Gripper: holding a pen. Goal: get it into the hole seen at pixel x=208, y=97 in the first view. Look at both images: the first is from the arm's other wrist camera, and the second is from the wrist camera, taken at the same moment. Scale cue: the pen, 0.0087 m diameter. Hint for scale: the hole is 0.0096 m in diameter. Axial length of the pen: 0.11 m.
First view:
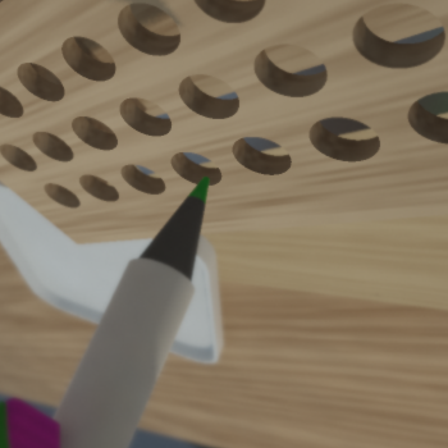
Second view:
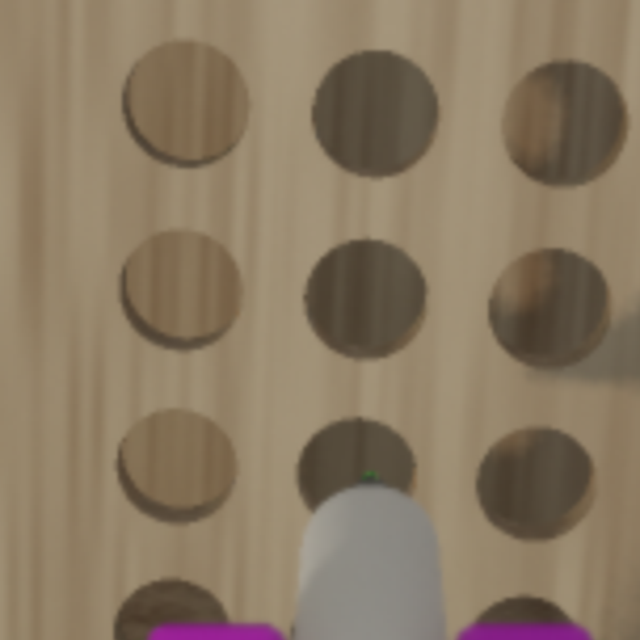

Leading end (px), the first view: [206, 178]
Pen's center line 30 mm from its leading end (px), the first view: [109, 390]
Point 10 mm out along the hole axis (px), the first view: [183, 148]
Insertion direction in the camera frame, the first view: [0.44, -0.82, 0.37]
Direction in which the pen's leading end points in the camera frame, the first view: [0.44, -0.82, 0.37]
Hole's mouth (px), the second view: [366, 300]
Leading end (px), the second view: [370, 477]
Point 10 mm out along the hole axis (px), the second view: [365, 330]
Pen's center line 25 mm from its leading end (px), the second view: [370, 607]
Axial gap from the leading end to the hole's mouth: 18 mm
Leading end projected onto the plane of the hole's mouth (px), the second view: [370, 408]
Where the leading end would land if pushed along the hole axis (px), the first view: [252, 78]
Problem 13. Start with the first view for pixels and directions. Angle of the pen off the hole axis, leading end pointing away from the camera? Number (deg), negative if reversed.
0
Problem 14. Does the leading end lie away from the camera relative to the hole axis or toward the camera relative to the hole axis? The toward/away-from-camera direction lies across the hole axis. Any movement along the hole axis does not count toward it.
Toward
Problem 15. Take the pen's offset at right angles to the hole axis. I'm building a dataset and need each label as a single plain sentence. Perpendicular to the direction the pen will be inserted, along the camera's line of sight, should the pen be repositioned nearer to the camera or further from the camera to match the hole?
It should be repositioned further from the camera.
